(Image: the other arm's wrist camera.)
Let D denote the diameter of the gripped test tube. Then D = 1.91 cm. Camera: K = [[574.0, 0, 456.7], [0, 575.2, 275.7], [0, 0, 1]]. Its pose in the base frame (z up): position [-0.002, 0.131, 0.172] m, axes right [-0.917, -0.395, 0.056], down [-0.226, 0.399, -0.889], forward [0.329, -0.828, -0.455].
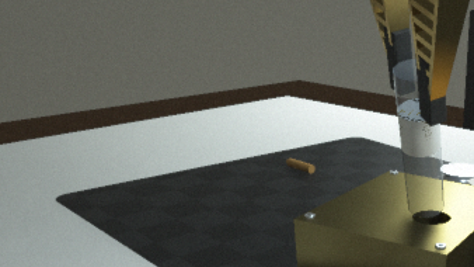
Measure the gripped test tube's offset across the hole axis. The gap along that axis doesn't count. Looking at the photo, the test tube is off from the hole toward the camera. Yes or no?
No

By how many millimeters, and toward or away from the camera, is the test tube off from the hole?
6 mm away from the camera.

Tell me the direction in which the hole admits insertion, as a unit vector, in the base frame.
[0.00, 0.00, -1.00]

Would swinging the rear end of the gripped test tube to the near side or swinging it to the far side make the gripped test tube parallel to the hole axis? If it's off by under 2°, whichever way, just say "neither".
far side

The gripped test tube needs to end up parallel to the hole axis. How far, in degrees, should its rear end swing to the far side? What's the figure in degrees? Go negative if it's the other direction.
20

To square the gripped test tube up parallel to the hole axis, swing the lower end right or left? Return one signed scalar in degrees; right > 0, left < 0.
-5

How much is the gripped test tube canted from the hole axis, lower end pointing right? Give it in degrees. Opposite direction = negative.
5

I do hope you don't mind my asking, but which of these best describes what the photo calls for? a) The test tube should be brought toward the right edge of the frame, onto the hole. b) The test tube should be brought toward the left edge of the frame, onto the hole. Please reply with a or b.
a

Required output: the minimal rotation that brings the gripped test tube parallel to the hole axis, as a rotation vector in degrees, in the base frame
[20, 4, 0]

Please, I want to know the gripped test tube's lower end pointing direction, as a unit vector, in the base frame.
[0.07, -0.35, -0.94]

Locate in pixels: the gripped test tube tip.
[426, 207]

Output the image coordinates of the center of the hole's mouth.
[431, 217]

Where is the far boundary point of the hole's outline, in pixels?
[432, 210]

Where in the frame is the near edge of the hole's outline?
[431, 224]

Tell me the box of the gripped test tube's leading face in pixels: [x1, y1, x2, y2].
[410, 196, 442, 218]

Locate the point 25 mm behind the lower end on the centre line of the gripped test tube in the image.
[423, 168]

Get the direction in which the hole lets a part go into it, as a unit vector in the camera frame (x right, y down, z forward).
[-0.06, 0.89, 0.45]

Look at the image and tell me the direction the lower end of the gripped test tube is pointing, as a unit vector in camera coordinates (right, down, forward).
[0.02, 0.68, 0.74]

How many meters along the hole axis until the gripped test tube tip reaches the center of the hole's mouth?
0.003 m

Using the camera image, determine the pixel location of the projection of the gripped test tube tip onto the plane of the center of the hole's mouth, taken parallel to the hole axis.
[426, 212]

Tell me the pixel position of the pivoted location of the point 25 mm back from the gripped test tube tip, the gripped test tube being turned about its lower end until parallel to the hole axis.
[427, 160]
